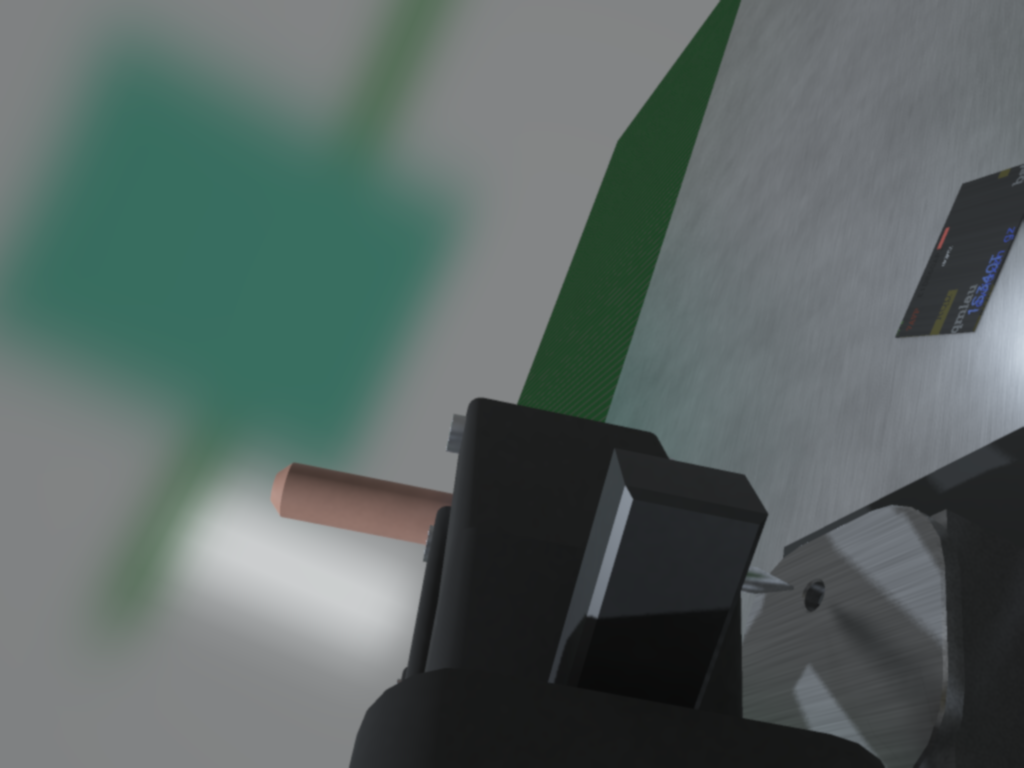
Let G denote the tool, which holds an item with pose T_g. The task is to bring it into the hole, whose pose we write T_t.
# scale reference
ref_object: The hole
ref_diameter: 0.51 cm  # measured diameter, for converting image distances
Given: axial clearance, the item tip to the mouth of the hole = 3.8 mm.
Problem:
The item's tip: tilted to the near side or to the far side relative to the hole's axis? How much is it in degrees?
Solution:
6° to the near side
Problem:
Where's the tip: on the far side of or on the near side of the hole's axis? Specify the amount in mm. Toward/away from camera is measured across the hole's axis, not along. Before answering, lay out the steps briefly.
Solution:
Tip at (793, 588), hole at (812, 595)
Gap along the axis ≈ 3.8 mm
Pushed straight in, it lands at (812, 597)
Its miss has a component of 0.6 px to the near side
Scale that way ≈ 3.56 px/mm
Offset = 0.6 / 3.56 = 0.2 mm
So: 0.2 mm to the near side
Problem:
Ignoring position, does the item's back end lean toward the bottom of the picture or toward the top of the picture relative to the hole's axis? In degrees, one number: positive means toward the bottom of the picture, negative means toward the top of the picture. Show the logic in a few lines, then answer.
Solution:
Tip at (793, 588)
50 mm back along its center line: (493, 529)
If it were straight, that would be at (521, 459)
The difference has a component of 76.7 px toward the bottom of the picture
At about 6.44 px/mm, that's 76.7 / 6.44 = 11.9 mm
Its back end leans asin(11.9 / 50) = 14° that way, so its tip points toward the top of the picture
So: 14
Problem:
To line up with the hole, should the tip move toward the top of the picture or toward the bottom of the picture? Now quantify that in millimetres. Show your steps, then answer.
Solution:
Tip at (793, 588), hole at (812, 595)
Gap along the axis ≈ 3.8 mm
Pushed straight in, it lands at (812, 597)
Its miss has a component of 1.9 px toward the bottom of the picture
Scale that way ≈ 6.12 px/mm
Offset = 1.9 / 6.12 = 0.3 mm
So: 0.3 mm up
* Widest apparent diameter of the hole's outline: 31 px
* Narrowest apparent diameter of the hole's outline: 18 px
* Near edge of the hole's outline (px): (821, 599)
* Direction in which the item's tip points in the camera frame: [0.98, 0.20, 0.07]
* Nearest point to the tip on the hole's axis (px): (793, 586)
